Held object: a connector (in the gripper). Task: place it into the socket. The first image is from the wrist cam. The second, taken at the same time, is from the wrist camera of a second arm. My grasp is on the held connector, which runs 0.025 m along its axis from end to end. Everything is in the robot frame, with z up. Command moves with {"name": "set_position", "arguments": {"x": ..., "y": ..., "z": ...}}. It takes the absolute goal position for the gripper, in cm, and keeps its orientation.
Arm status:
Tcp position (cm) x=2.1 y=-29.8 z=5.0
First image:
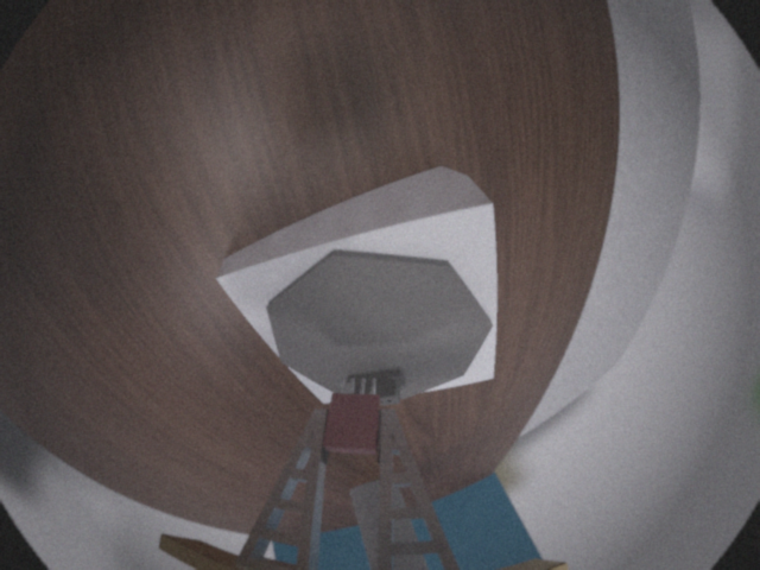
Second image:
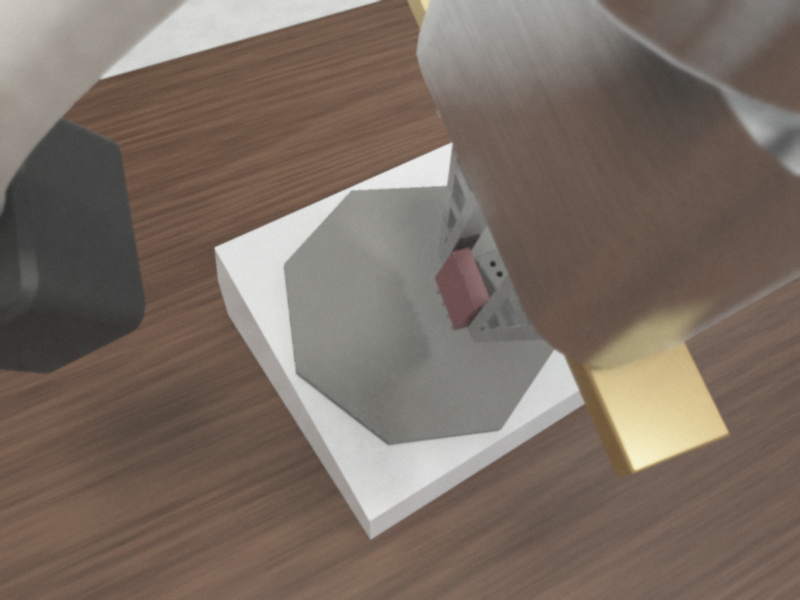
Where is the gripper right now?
x=2.1 y=-29.8 z=5.0
